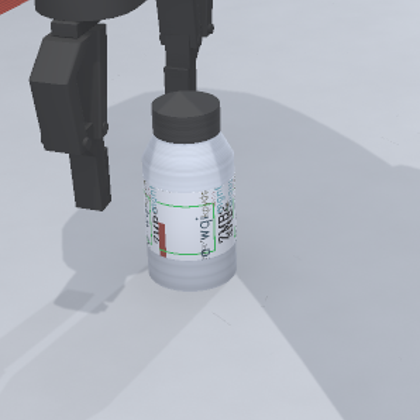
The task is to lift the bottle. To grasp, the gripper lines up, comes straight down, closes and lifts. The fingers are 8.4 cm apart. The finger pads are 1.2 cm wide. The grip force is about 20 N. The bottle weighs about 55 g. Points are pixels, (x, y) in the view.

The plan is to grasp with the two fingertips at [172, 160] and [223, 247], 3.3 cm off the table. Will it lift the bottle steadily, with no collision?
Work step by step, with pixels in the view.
Way in: clear.
The fingers overlap it by 4.5 cm from their tips.
Width at the pads: 3.7 cm
Once gripped, the pads press on it head-on.
Weight: about 55 g
Center of mass: [189, 196], 0.3 cm horizontally from the middle of where it's gripped
The pads can hold that.
Answer: Yes
